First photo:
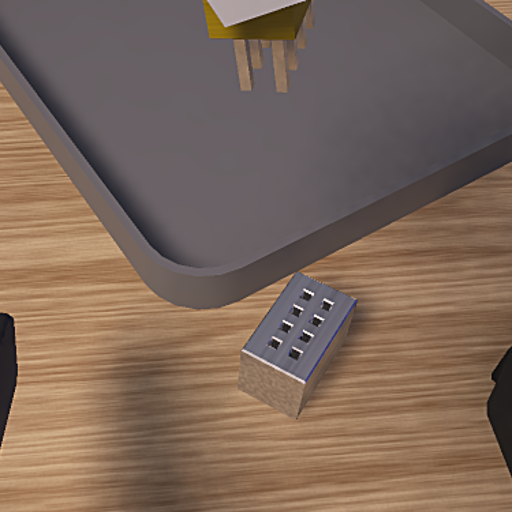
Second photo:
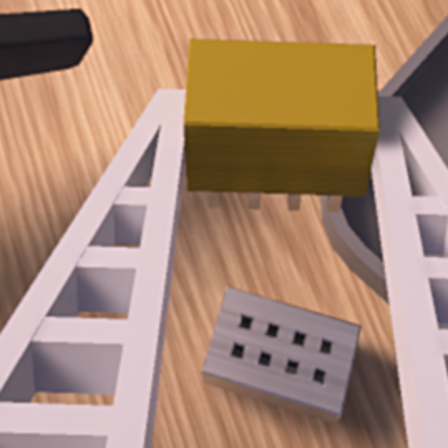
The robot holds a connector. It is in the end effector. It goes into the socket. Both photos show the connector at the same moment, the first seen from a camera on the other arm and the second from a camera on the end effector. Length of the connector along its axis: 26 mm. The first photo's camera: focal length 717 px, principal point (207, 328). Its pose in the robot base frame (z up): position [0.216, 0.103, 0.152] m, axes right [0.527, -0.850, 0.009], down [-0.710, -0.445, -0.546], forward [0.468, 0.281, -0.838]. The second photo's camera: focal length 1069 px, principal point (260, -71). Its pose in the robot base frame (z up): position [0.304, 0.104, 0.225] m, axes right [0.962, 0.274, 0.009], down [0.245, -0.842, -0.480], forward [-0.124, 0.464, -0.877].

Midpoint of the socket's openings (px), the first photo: (300, 323)
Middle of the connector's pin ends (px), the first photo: (279, 55)
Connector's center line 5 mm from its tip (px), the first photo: (275, 22)
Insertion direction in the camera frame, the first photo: [-0.01, 0.55, 0.84]
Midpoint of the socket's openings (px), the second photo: (282, 348)
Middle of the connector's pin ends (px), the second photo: (274, 186)
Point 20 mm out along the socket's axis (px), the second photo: (285, 332)
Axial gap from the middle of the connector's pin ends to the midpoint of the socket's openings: 69.3 mm
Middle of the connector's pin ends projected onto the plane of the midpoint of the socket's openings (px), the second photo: (266, 286)
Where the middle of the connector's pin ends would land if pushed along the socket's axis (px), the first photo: (250, 322)
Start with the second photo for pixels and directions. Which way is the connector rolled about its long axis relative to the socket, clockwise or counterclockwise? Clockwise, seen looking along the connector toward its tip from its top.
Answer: Counterclockwise
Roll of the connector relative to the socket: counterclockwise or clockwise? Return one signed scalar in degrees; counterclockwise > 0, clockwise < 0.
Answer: 14.4
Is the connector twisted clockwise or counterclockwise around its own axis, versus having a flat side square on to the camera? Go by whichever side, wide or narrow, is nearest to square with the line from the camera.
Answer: Counterclockwise
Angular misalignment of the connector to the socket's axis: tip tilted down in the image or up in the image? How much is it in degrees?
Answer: 10.8 degrees down
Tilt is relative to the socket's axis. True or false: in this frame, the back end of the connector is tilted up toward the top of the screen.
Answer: True
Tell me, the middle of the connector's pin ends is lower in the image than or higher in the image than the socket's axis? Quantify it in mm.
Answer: 10.9 mm higher
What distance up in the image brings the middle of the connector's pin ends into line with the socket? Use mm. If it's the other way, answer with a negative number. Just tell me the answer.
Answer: -10.9
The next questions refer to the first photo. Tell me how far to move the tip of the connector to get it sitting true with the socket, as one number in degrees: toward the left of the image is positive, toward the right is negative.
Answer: 10.6°
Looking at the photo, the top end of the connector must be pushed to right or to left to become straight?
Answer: right
